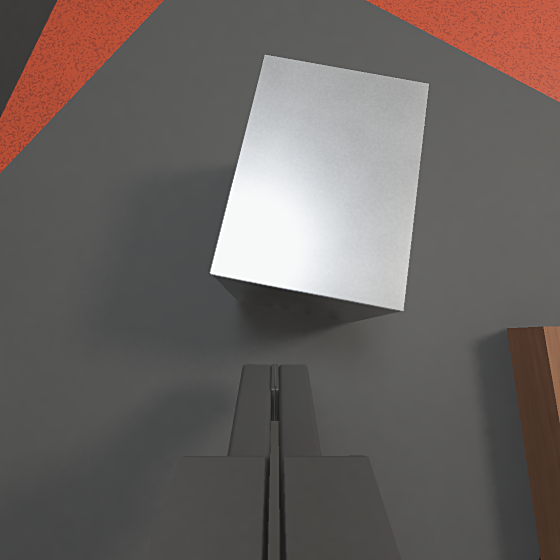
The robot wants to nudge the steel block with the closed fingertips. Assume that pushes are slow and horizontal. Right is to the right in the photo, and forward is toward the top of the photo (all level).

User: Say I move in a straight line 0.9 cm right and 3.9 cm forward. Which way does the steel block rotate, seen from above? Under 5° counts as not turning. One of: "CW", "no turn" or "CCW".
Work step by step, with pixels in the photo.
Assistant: The push goes from (275, 378) to (296, 284).
In the photo, it goes mostly up.
The center of mass is at (315, 212).
The push's line passes through the center of mass.
Pushing up, through the center of mass, slides it with almost no turn.
Answer: no turn

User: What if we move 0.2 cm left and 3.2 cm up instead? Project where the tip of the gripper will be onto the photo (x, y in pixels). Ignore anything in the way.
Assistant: (267, 392)

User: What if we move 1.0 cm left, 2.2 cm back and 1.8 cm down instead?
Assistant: (252, 423)

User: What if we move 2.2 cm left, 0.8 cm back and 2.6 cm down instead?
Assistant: (230, 389)

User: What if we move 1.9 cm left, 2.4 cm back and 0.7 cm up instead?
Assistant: (224, 447)
